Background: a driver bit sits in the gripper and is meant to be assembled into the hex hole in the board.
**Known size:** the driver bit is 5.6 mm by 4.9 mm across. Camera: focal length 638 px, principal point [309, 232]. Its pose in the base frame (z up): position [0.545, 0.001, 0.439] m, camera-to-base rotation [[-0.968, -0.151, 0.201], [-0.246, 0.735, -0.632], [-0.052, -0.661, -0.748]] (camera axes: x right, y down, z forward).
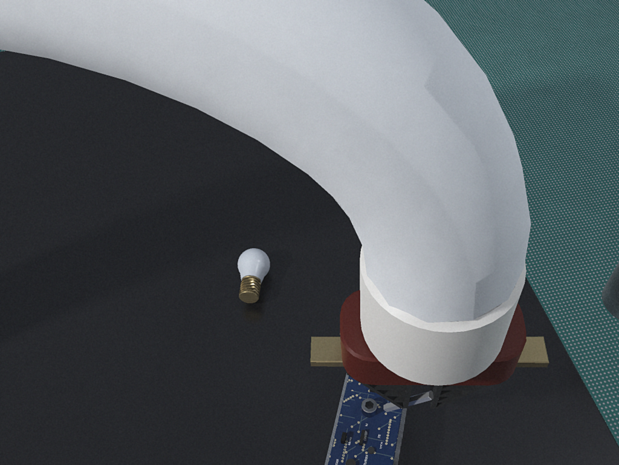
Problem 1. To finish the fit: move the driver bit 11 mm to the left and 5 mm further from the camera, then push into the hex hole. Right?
No. Tilt the driver bit's rear end 30° to the left and 13° further from the camera, pivoting on its lower end. Twist it 12° clockwise, as seen from its rear end. Then make that move, and slide it straight in.
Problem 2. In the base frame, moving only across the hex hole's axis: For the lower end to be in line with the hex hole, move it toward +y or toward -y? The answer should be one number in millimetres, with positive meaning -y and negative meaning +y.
4
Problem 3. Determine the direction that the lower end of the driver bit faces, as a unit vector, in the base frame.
[0.52, -0.14, -0.84]
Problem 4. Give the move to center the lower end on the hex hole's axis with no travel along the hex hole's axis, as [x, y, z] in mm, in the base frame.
[11.8, -3.6, 0.0]
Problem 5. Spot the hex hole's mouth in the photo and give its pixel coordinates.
[369, 405]
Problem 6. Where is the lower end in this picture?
[386, 407]
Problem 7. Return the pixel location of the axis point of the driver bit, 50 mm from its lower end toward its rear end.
[431, 395]
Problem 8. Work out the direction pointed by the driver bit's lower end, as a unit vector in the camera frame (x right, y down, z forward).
[-0.43, 0.37, 0.82]
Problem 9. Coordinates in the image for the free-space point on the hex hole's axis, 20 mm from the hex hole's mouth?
[369, 390]
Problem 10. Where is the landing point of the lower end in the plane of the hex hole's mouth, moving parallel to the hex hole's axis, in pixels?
[386, 413]
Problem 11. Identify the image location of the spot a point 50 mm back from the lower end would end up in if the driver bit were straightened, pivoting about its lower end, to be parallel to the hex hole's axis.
[389, 369]
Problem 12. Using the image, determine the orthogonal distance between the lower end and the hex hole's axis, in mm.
12 mm
